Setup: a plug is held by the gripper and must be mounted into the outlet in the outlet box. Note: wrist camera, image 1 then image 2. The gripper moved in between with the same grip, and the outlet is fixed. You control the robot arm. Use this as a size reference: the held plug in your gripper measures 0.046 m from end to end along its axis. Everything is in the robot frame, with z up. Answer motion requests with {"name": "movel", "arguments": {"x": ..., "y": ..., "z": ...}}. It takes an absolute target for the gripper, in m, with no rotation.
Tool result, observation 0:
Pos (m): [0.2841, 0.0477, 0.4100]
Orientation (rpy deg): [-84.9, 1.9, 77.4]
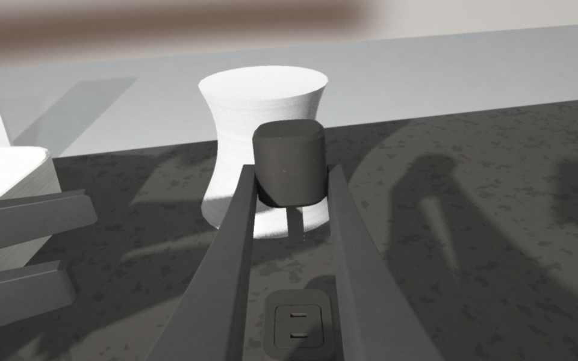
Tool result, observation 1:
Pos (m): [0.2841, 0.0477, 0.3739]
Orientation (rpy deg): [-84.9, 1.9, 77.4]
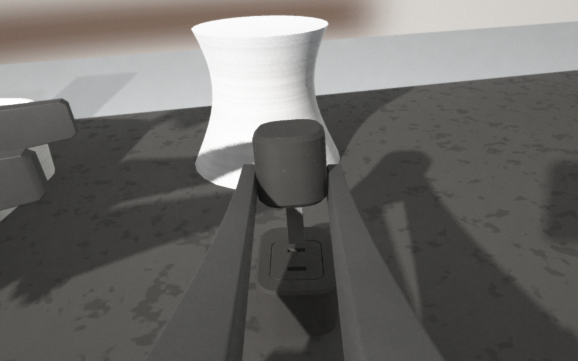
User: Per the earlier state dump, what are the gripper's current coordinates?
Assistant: [0.2841, 0.0477, 0.3739]
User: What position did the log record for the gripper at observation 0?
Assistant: [0.2841, 0.0477, 0.4100]
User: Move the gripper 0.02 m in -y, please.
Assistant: {"name": "movel", "arguments": {"x": 0.2841, "y": 0.0277, "z": 0.3739}}
